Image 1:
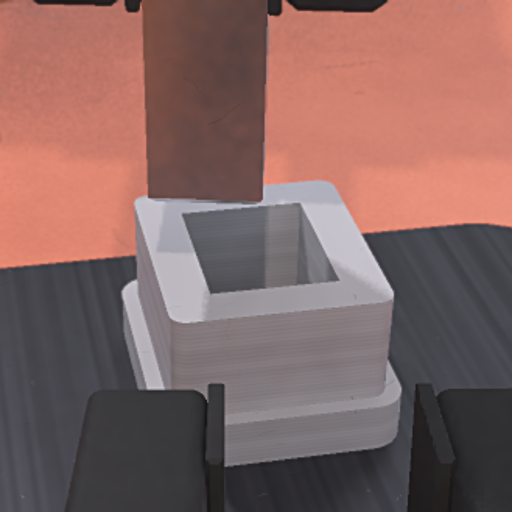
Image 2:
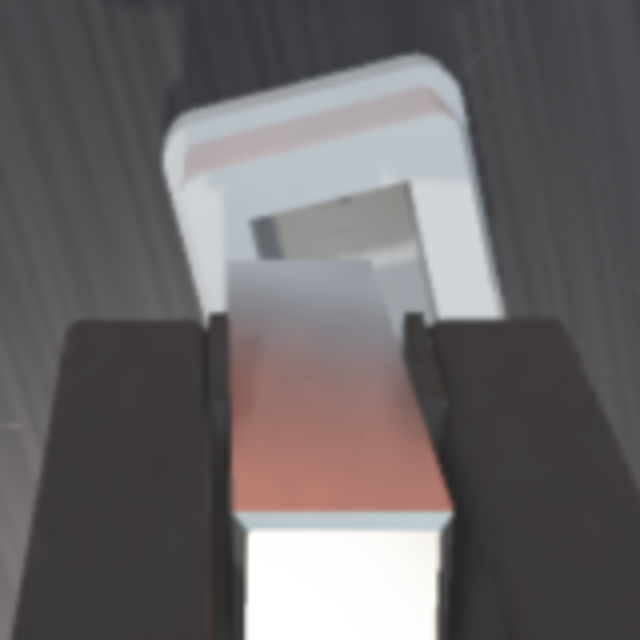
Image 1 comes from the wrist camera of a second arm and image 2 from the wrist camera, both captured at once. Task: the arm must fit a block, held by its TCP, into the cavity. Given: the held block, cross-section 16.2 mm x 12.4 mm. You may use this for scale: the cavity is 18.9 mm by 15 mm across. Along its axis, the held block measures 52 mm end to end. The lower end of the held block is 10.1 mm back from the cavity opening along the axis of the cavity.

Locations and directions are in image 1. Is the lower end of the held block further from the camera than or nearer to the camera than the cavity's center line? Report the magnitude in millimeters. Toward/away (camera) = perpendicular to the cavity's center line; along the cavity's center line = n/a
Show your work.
Image 1: tip at [209, 172], cavity at [257, 245]
Image 2: tip at [296, 346], cavity at [351, 295]
Let g be the gap along the axis, d the offset away from image 1's camera, and s the offset to the right in image 1
s ≈ -5.7 mm
In image 1 it looks 8.1 mm out along the axis: 0.87 g + 0.5 d + 0.01 s = 8.1
In image 2 it looks 3.0 mm out along the axis: 0.32 g - 0.92 d + 0.22 s = 3.0
Solving: g = 10.0 mm, d = -1.1 mm
Final answer: 1.1 mm nearer
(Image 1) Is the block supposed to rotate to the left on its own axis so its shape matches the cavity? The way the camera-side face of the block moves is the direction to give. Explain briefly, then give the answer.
Across its tip, its midline runs from [162, 170] to [256, 173]
Matched to the cavity, that would run from [162, 176] to [255, 168]
So it's rolled about 14° to the left
Final answer: no
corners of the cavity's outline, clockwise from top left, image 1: [181, 213], [300, 202], [339, 280], [210, 294]
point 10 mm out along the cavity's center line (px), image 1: [259, 168]
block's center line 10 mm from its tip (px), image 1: [209, 87]
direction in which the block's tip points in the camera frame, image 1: [-0.01, 0.78, 0.63]
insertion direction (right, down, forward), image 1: [-0.01, 0.78, 0.63]
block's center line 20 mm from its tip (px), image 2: [309, 434]
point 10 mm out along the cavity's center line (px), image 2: [360, 330]
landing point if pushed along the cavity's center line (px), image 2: [290, 310]
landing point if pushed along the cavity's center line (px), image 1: [209, 250]
